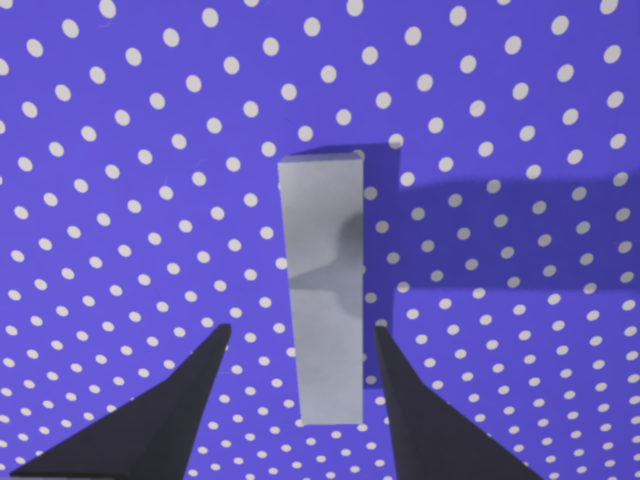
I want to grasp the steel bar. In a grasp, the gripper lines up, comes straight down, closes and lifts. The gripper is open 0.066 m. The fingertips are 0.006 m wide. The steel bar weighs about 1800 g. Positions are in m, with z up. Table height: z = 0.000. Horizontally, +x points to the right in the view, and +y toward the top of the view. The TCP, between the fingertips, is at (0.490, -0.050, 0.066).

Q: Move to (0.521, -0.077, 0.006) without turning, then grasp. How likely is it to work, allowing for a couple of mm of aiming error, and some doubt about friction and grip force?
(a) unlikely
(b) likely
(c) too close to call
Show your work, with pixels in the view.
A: Open fingertips: (305, 307) and (404, 308)
Their height above the table: 0.006 m
Way in: a finger hits the steel bar at (303, 326).
Answer: a

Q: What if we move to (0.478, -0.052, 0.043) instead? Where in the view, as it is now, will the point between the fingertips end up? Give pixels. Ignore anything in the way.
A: (282, 305)

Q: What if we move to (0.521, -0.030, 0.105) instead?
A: (387, 355)
